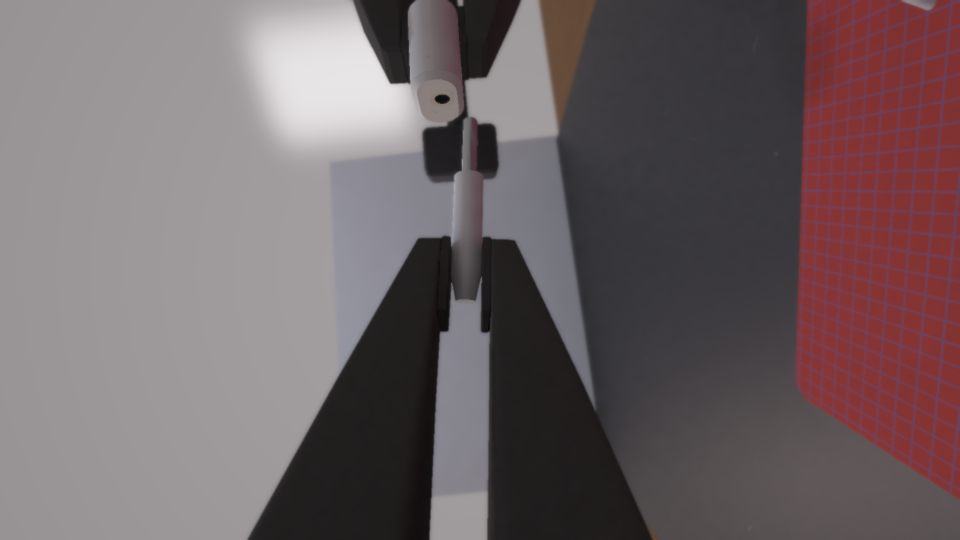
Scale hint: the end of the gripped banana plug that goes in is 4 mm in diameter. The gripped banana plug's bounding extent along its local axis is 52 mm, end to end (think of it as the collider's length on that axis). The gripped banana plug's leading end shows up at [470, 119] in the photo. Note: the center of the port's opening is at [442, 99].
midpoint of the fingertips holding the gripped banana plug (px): [467, 249]
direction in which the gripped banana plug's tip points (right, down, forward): [0.02, -0.96, 0.27]
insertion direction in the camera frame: [-0.07, -0.97, 0.24]
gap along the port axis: 10.7 mm
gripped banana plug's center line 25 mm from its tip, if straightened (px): [476, 202]
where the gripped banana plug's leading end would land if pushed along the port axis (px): [468, 86]
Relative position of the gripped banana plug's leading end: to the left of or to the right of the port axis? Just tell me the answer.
right
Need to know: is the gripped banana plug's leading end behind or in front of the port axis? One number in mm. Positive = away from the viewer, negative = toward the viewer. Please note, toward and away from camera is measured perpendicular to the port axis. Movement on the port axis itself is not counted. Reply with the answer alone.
-5.0
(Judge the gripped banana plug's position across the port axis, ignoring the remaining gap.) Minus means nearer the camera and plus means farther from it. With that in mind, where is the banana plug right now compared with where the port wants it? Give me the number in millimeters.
-5.0 mm
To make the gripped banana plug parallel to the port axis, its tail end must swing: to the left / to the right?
right
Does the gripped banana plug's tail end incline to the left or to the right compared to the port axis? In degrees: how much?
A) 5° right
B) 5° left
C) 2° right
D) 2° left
B
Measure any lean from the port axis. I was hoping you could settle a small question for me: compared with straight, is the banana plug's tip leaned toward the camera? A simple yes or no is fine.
No
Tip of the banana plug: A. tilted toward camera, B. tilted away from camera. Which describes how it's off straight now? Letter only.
B
